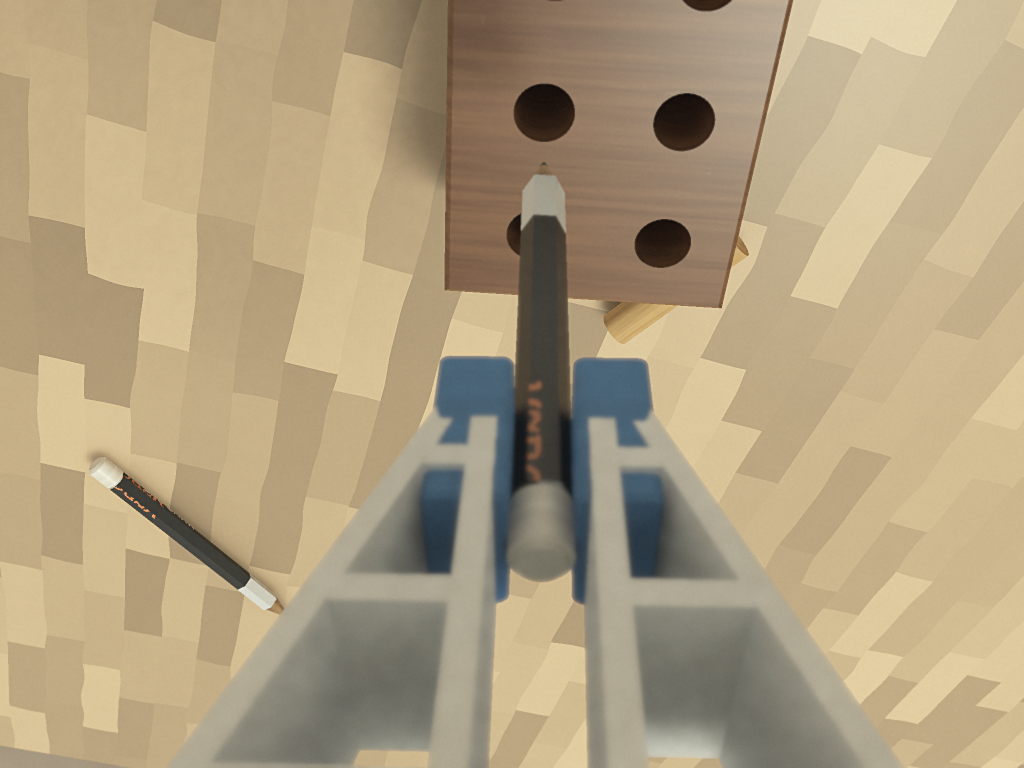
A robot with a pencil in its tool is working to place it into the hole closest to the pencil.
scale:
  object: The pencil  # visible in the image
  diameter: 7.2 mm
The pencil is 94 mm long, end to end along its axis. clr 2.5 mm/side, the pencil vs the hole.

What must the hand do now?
It's lined up and straight, so guide it straight in.
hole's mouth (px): (544, 113)
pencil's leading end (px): (543, 163)
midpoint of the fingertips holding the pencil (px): (542, 411)
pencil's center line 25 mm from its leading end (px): (543, 233)
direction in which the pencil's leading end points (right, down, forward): [0.02, -0.63, 0.78]
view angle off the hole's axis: 24°
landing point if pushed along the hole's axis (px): (544, 112)
